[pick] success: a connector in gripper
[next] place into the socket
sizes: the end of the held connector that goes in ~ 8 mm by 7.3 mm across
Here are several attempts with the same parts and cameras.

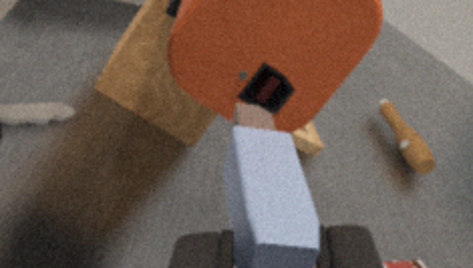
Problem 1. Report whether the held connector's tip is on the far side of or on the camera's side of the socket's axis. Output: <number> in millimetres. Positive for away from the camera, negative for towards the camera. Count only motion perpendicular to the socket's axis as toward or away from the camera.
1.0

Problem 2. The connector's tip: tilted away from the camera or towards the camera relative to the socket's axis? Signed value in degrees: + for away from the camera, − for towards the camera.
-1

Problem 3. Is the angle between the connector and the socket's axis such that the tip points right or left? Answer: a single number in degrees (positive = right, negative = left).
-6

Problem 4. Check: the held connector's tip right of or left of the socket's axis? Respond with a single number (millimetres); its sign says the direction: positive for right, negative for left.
-3.8
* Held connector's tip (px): [250, 122]

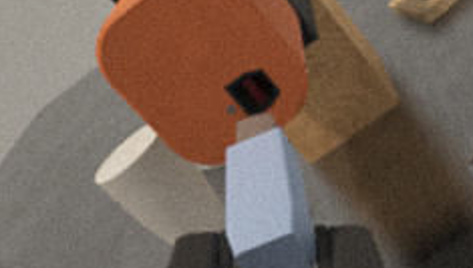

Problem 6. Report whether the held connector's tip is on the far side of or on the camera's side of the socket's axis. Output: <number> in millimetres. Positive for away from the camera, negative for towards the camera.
1.7

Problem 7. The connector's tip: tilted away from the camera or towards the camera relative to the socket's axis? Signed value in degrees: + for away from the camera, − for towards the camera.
2

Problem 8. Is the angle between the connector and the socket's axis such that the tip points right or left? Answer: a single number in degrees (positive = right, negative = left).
-3

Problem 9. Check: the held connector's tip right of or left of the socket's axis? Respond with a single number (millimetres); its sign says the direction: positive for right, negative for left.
1.5
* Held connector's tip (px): [260, 132]

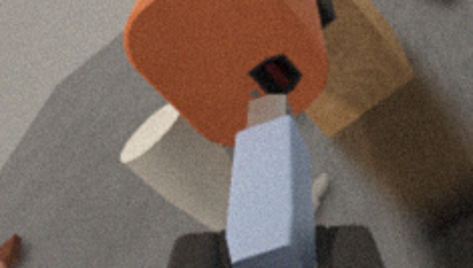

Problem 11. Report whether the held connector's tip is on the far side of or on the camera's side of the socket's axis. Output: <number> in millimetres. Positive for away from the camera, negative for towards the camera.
-2.7

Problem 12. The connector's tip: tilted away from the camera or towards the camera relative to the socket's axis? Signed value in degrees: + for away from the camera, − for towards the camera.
-2

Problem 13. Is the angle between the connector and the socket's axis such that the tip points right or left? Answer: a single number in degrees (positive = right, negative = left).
1

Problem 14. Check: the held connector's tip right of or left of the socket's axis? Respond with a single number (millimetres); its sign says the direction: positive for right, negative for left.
-0.9
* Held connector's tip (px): [273, 111]

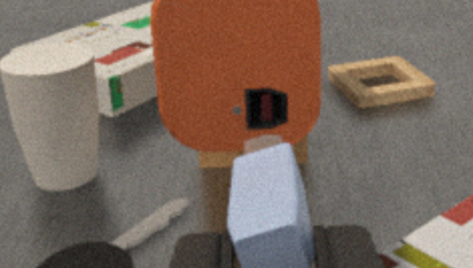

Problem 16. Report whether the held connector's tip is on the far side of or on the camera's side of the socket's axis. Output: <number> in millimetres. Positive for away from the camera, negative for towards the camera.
1.8

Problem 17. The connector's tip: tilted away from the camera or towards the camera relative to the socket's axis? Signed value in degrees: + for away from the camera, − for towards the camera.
10

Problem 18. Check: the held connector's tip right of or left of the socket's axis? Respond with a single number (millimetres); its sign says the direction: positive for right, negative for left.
0.0
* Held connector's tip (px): [268, 153]

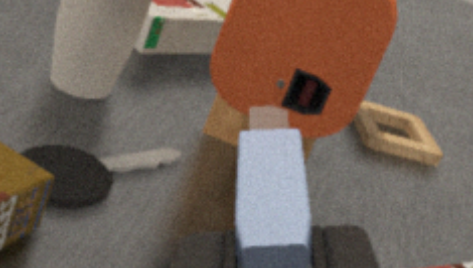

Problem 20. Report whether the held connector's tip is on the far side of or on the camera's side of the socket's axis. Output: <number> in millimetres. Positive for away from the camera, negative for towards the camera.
-0.8

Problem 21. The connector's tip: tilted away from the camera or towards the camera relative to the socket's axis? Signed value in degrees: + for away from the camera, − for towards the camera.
0

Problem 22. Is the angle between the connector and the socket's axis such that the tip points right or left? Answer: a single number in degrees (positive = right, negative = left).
-10

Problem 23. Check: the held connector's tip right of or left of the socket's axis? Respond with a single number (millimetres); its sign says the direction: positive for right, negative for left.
-5.9
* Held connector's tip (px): [269, 123]

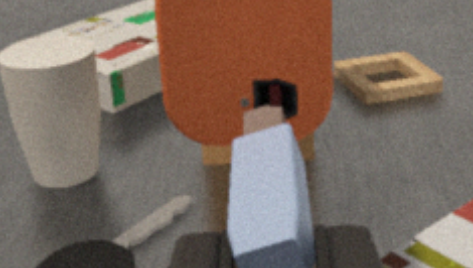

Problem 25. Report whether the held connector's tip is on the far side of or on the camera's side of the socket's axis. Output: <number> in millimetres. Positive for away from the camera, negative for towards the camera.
-0.4

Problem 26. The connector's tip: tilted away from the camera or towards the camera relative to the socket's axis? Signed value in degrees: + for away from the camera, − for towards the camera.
0

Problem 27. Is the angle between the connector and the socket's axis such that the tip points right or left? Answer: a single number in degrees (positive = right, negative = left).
0

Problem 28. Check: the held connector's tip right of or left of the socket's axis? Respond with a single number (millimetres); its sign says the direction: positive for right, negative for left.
-1.8
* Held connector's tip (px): [268, 123]

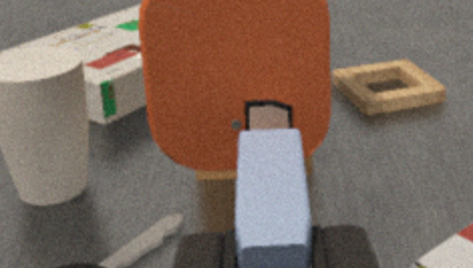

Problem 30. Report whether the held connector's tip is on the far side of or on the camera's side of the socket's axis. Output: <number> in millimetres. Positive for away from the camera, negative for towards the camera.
0.0

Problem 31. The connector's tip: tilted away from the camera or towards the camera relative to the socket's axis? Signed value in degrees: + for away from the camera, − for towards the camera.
0

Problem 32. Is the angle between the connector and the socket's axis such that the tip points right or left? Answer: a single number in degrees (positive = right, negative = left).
0

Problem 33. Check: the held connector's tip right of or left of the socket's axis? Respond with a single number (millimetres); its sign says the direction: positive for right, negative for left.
0.0
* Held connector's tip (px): [269, 123]
